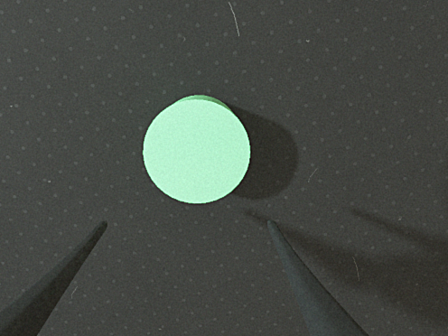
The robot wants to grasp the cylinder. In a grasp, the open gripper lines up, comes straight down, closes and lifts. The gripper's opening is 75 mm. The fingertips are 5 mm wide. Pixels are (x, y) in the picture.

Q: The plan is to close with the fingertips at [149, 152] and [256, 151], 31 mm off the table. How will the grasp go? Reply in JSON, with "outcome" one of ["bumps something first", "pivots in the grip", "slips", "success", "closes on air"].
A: {"outcome": "success"}
